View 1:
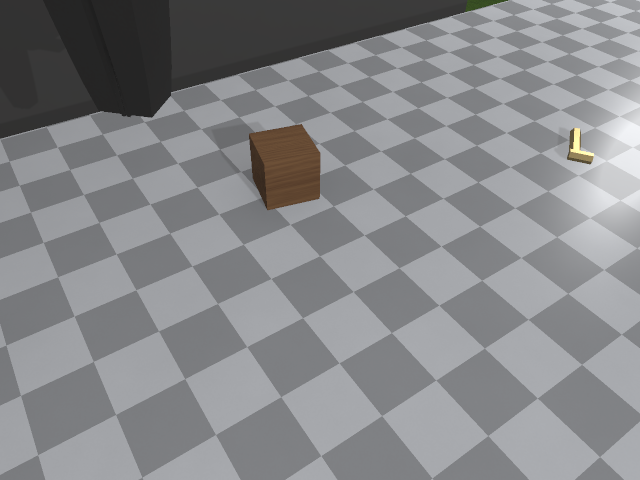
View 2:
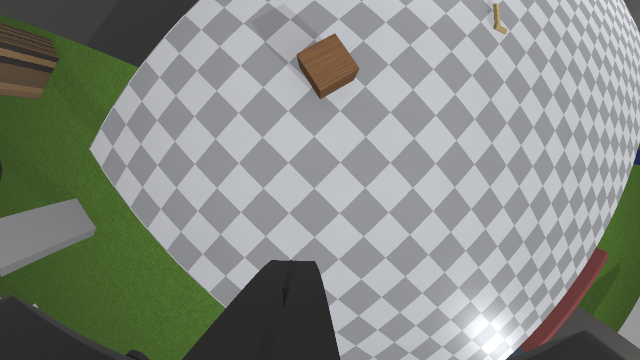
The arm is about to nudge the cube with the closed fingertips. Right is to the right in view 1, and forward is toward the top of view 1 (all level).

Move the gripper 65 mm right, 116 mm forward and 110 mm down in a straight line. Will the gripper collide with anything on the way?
Yes.
